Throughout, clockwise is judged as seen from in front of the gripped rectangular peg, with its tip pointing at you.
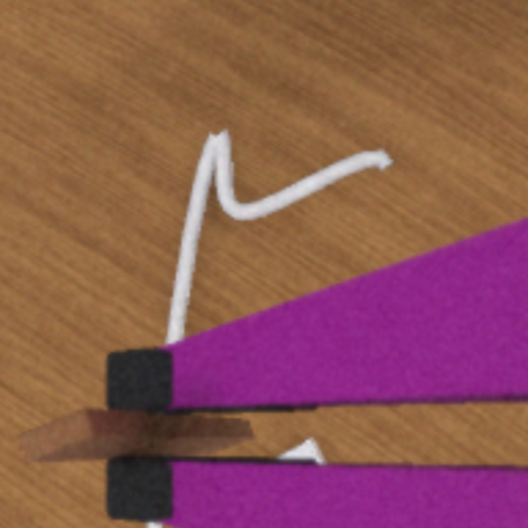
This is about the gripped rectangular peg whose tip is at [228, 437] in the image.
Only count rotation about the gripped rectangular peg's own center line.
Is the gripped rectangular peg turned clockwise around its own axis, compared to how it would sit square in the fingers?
yes

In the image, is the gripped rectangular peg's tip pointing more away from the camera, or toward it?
away

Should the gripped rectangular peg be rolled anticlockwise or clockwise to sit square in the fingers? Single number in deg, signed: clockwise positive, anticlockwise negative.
-19
